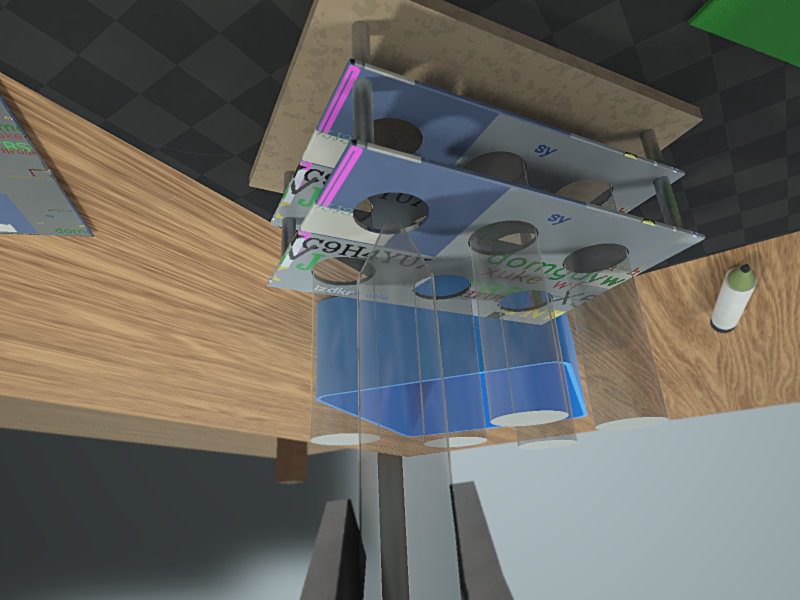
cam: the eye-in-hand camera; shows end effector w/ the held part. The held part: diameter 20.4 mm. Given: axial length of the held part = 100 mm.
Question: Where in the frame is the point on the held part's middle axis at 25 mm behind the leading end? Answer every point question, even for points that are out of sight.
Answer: [396, 302]
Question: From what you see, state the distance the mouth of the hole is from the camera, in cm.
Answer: 15.2 cm
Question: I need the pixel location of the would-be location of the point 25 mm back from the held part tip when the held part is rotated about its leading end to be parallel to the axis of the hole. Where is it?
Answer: [397, 307]
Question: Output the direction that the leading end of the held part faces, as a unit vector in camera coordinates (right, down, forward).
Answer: [-0.05, -0.86, 0.50]
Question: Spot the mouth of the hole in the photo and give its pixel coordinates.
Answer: [391, 214]
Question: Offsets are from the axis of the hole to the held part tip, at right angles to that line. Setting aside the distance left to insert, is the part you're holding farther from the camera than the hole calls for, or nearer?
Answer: Farther
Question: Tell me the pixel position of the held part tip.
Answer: [392, 226]
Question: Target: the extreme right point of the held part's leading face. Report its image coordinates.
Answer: [401, 225]
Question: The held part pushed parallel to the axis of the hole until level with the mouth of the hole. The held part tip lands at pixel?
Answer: [392, 222]
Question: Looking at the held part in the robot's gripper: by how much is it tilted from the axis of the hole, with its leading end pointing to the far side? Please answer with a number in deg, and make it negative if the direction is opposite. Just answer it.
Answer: 7
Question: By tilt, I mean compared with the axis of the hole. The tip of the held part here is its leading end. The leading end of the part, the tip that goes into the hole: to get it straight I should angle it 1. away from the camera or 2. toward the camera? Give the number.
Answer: 2
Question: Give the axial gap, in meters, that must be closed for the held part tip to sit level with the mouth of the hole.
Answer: 0.001 m
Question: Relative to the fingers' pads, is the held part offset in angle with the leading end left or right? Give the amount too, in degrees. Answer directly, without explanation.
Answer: 4 degrees right
